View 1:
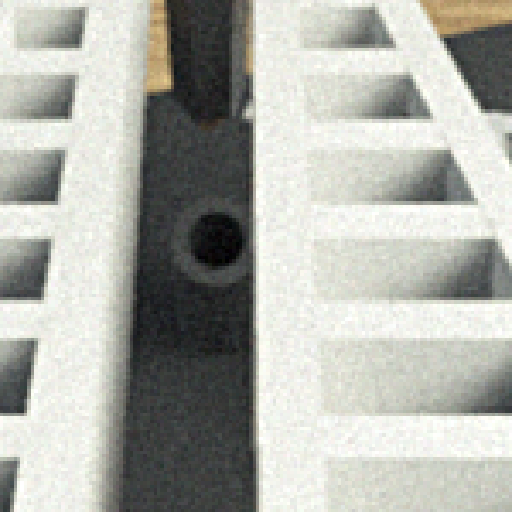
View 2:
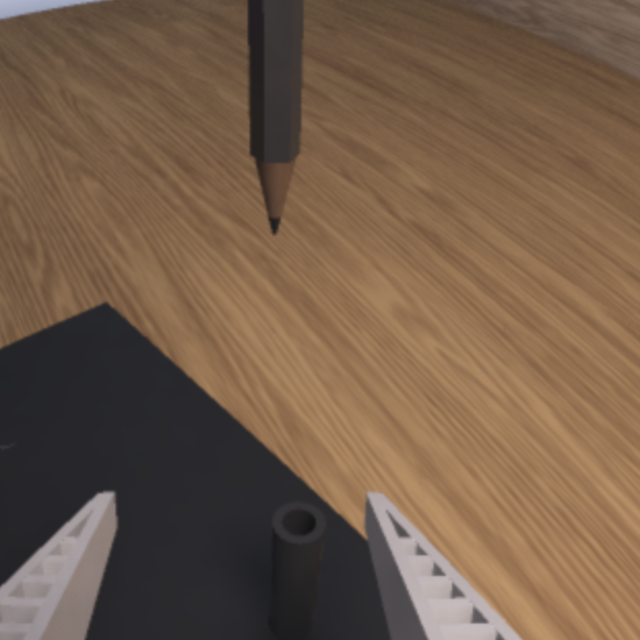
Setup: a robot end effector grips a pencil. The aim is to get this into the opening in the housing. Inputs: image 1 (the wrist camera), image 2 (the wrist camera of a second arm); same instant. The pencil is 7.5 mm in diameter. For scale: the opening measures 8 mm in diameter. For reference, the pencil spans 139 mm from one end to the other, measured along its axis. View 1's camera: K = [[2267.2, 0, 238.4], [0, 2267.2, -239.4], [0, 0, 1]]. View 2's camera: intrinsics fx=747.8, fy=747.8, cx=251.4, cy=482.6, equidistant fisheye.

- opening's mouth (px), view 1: (216, 240)
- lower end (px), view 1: (209, 129)
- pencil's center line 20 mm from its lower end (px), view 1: (208, 70)
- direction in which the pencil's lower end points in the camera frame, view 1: [0.00, 0.43, 0.90]
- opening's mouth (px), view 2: (299, 522)
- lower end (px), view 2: (274, 233)
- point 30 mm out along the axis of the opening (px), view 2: (306, 429)
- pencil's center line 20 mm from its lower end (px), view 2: (275, 117)
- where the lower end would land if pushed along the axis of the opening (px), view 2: (267, 534)
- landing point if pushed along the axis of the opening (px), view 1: (216, 301)

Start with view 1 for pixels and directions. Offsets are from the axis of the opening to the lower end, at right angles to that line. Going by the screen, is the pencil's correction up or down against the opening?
The correction is up on the screen.

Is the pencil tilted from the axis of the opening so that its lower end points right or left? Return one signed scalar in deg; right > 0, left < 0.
0

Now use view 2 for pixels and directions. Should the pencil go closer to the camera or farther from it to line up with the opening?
Farther

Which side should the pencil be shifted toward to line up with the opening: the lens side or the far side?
the far side
